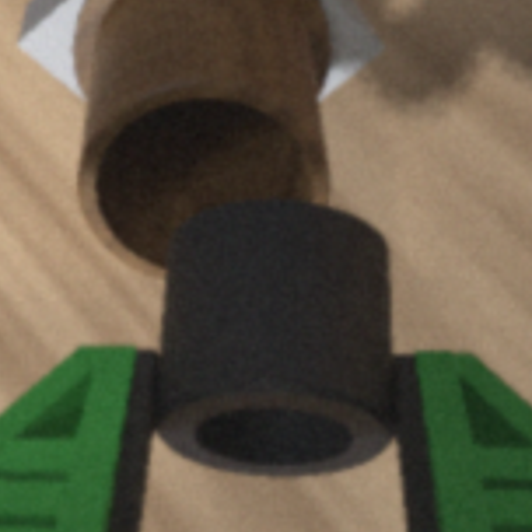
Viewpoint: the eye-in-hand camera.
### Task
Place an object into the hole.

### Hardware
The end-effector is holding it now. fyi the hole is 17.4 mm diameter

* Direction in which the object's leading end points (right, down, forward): [0.04, -0.78, 0.63]

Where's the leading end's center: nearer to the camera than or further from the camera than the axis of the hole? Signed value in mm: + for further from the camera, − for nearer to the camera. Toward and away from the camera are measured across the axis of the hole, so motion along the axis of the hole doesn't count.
1.8

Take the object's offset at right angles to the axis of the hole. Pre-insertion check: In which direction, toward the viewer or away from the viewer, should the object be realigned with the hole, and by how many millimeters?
Toward the viewer, 1.8 mm
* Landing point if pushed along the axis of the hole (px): [273, 204]
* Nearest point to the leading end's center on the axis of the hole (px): [205, 240]
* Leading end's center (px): [278, 254]

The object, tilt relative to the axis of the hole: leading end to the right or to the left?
Right

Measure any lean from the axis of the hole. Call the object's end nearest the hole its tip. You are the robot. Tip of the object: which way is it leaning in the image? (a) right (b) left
a
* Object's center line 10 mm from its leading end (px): [275, 381]
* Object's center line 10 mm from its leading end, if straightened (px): [286, 347]
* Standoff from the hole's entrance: 6.3 mm
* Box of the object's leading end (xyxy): [168, 198, 389, 304]

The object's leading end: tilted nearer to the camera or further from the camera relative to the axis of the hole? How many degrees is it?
Nearer, 23°

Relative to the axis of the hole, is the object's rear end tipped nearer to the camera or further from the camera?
Further
